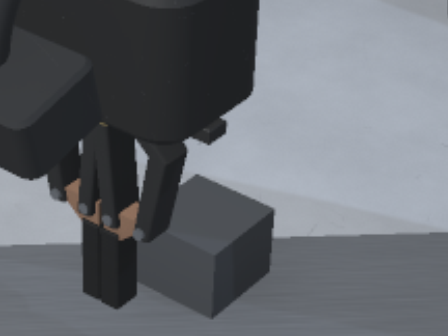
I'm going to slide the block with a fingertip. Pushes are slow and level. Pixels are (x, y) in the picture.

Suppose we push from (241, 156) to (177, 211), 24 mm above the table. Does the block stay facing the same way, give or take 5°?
No
